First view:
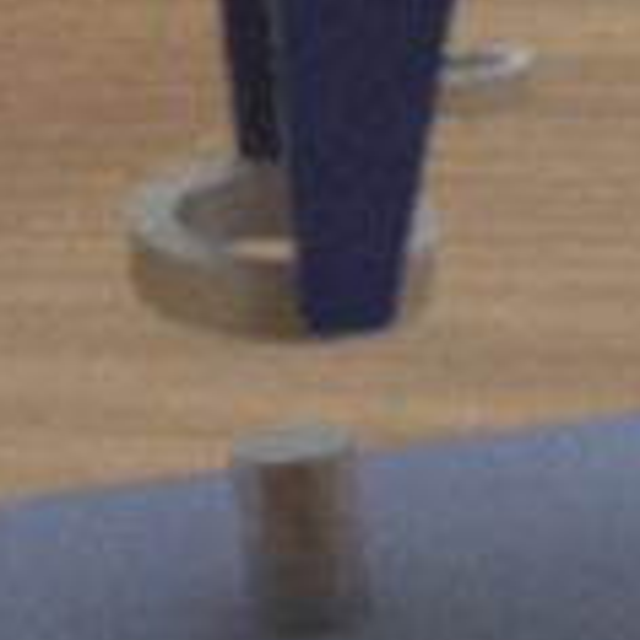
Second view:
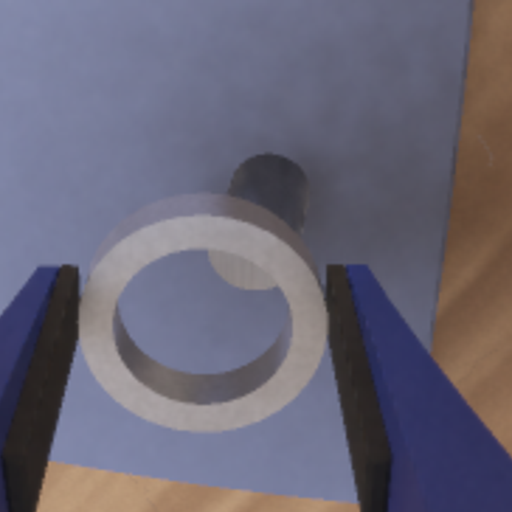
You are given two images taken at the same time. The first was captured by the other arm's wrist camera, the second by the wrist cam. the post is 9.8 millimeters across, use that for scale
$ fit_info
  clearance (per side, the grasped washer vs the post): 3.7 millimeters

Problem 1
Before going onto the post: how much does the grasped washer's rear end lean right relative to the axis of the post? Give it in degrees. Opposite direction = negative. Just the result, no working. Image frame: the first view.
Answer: 8
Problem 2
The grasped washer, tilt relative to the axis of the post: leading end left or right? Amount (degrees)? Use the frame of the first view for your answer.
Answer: left, 8°
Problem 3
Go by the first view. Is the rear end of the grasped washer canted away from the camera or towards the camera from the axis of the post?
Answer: towards
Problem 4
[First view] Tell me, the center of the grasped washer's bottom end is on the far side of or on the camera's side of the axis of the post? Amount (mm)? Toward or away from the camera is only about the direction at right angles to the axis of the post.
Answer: far side, 3.2 mm
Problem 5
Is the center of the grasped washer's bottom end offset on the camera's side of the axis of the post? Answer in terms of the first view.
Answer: no
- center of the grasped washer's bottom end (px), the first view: (283, 284)
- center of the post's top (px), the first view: (291, 442)
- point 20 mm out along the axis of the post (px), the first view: (259, 199)
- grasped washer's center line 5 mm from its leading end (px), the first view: (284, 226)
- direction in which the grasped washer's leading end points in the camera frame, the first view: [-0.12, 0.87, 0.48]
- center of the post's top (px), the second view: (251, 253)
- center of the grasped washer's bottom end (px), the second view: (203, 301)
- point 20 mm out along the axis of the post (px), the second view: (219, 360)
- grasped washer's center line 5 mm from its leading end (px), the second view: (202, 325)
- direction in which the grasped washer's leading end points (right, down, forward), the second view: [-0.01, -0.24, 0.97]
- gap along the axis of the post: 12.3 mm
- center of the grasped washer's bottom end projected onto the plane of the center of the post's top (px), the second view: (224, 240)
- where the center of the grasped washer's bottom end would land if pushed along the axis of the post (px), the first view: (302, 429)
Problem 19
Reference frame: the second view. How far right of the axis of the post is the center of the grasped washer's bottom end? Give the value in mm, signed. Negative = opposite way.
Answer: -3.3
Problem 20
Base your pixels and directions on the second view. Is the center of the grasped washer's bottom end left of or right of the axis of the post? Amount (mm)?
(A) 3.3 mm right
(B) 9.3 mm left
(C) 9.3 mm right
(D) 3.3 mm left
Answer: D
